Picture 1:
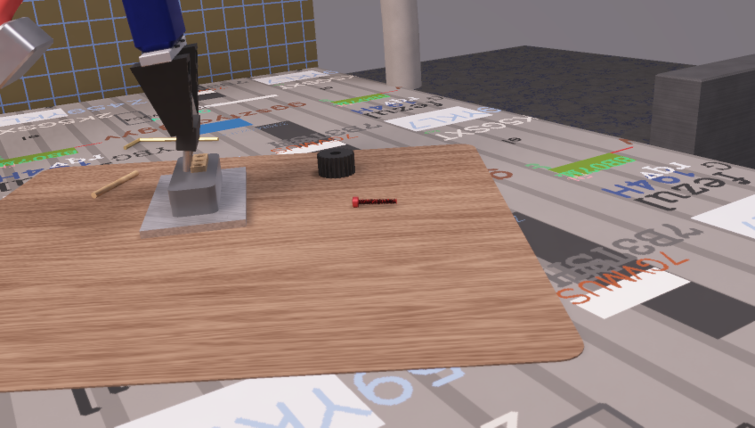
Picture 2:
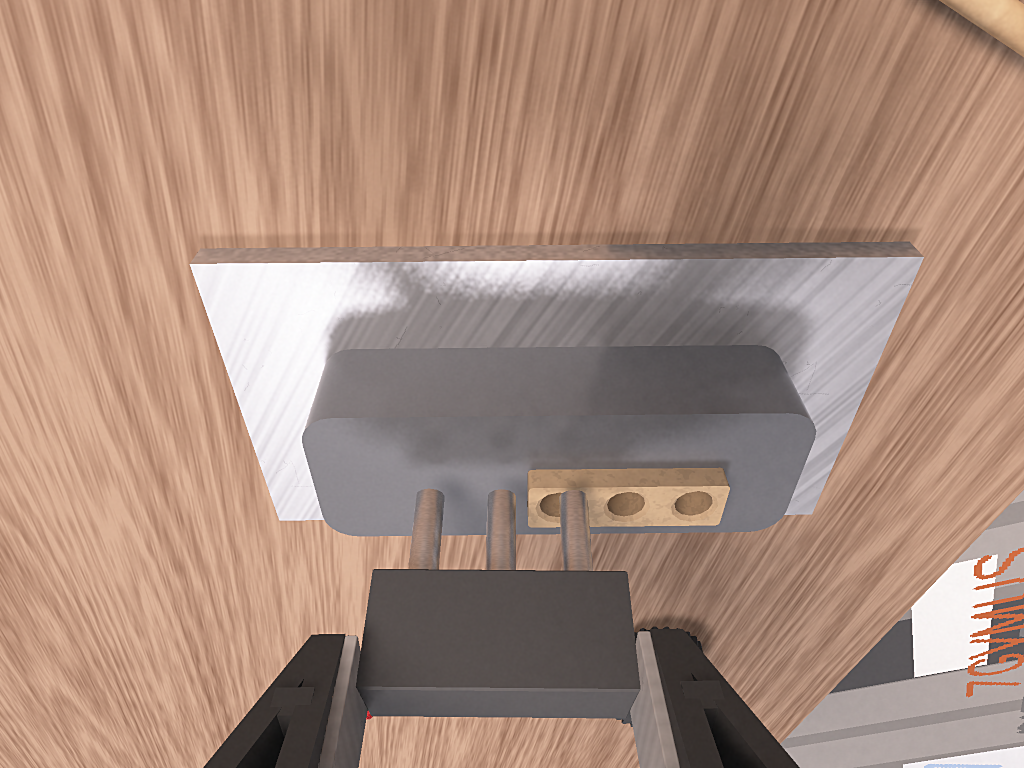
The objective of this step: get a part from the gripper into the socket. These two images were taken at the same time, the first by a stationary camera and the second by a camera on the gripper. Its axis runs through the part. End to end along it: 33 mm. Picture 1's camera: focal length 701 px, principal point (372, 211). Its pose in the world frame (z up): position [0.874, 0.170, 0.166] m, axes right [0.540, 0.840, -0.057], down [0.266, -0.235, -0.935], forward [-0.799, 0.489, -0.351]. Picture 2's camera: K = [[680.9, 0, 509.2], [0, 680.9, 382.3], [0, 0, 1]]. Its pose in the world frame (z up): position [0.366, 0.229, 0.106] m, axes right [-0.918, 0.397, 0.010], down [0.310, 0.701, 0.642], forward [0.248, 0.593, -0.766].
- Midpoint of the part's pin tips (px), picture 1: (187, 165)
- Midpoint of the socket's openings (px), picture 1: (199, 160)
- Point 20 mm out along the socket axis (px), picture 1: (195, 133)
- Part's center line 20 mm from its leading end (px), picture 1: (188, 138)
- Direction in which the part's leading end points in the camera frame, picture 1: [-0.11, 0.93, 0.34]
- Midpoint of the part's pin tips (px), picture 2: (501, 496)
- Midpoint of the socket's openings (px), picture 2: (626, 507)
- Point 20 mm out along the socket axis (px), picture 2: (644, 608)
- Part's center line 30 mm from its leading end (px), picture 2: (498, 683)
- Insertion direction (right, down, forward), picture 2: [-0.01, -0.64, 0.77]
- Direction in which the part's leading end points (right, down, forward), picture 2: [0.01, -0.76, 0.65]
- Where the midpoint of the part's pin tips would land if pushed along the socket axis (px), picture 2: (501, 485)
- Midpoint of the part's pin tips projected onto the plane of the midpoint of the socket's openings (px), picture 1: (188, 169)
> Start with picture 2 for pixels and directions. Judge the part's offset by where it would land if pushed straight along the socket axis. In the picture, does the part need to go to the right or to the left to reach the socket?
It needs to go to the right.
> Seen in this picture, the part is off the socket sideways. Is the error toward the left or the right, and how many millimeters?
Toward the left, 21.2 mm
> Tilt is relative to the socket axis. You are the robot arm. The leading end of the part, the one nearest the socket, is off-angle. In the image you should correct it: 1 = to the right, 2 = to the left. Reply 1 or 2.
2
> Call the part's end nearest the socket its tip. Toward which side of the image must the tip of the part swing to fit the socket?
Left
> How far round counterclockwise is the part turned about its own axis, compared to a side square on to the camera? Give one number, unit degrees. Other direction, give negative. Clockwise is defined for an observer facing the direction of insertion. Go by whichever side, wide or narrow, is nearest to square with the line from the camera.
1
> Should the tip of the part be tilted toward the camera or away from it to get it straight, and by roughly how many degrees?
Away from the camera, 9°
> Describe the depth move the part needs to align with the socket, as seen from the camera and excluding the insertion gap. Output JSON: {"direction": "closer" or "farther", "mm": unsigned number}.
{"direction": "farther", "mm": 8.5}
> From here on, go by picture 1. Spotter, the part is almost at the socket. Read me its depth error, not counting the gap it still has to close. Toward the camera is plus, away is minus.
+21.2 mm
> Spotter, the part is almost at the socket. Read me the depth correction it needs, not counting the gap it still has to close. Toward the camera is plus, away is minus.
-21.2 mm
